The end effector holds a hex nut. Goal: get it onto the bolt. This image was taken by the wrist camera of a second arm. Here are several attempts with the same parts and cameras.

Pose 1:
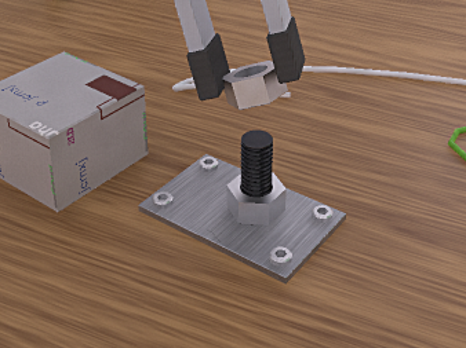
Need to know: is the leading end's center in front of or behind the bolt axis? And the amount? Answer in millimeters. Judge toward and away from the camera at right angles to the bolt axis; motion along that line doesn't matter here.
Behind, 1.7 mm

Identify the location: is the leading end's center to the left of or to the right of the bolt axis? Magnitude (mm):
Right, 0.2 mm

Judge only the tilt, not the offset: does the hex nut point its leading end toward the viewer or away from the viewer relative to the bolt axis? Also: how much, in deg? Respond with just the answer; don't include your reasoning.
Toward, 14°

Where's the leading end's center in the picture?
(258, 98)

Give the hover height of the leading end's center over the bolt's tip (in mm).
13.0 mm

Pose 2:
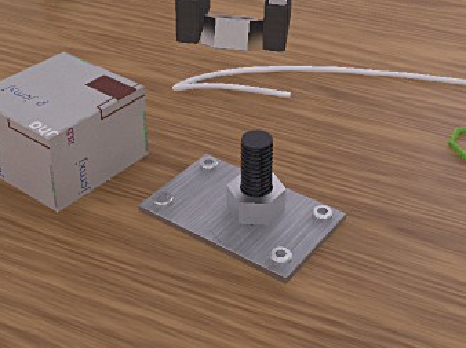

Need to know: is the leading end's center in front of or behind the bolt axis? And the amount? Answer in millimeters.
Behind, 1.4 mm

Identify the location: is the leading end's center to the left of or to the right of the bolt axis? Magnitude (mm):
Left, 7.0 mm

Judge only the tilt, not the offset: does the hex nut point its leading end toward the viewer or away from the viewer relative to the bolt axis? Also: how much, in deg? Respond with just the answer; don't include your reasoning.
Toward, 21°

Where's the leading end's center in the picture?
(233, 46)

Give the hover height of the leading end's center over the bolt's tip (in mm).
30.3 mm

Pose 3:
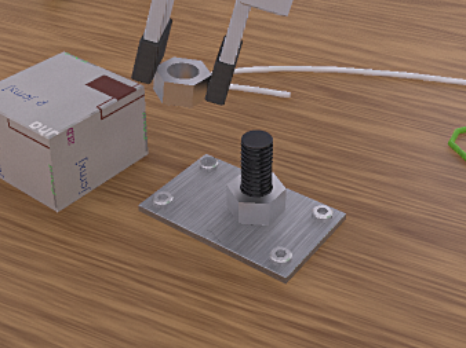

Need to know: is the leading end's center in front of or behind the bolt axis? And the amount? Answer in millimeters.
Behind, 22.8 mm

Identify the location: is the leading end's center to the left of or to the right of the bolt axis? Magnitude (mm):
Left, 23.2 mm

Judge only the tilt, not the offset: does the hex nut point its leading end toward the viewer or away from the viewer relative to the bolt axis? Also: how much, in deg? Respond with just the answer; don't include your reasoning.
Away, 1°

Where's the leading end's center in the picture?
(181, 93)

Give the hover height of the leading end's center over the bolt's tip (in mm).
2.6 mm

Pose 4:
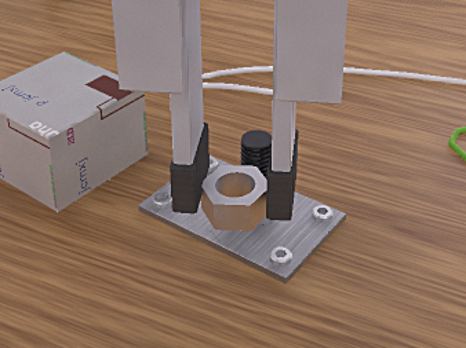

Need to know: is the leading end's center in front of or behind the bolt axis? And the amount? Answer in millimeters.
In front, 34.4 mm

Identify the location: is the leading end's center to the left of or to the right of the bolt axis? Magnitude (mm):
Left, 5.6 mm

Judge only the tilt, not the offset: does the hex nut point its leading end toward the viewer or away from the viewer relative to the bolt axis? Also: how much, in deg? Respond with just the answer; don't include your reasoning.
Away, 1°

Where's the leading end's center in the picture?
(236, 210)

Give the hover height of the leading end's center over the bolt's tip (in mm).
0.5 mm

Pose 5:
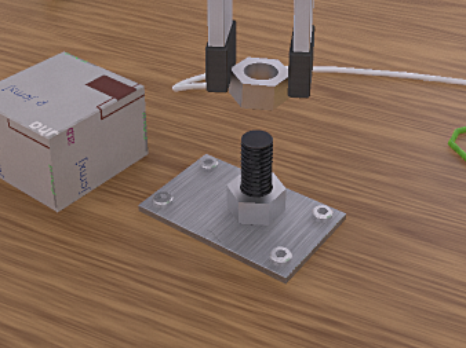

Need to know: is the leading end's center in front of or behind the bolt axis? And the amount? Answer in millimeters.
Behind, 5.3 mm

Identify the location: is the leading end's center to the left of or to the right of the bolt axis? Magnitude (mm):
Right, 0.6 mm

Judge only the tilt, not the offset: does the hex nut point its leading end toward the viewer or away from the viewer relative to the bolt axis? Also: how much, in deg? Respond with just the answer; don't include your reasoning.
0°

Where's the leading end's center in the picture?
(259, 95)

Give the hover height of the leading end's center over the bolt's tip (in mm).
11.7 mm

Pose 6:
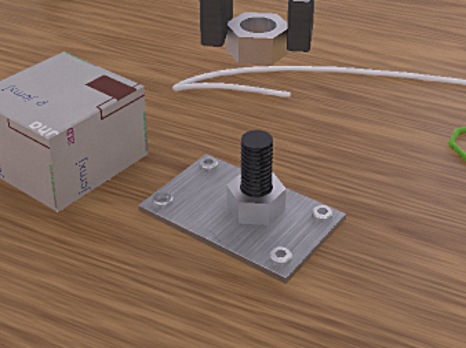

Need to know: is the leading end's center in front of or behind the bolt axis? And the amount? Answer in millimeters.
0.0 mm

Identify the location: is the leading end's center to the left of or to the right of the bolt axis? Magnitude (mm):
0.0 mm

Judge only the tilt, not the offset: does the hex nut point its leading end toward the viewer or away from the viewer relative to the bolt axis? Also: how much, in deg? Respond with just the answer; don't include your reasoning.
0°

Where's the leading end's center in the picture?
(257, 51)

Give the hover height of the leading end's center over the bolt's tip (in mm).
29.5 mm

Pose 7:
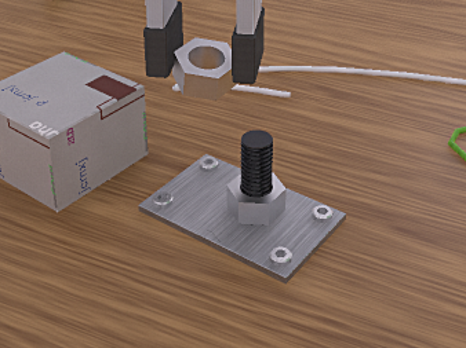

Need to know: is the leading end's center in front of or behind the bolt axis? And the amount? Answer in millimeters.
In front, 2.9 mm

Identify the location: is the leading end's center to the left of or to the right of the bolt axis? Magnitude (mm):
Left, 15.3 mm

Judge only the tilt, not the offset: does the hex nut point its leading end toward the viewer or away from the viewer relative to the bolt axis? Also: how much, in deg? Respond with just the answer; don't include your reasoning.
Away, 11°

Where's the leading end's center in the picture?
(204, 80)

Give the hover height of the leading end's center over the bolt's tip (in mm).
21.9 mm

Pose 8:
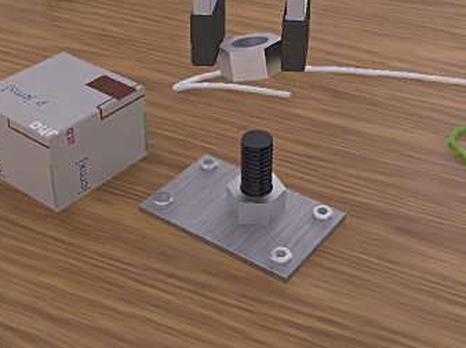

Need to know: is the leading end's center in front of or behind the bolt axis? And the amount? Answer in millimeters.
In front, 10.4 mm

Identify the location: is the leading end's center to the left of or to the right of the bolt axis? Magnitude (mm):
Left, 1.0 mm

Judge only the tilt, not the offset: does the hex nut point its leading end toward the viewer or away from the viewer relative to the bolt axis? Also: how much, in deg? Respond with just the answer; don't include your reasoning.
Toward, 12°

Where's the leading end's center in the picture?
(254, 71)

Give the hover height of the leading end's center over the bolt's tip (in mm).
28.8 mm
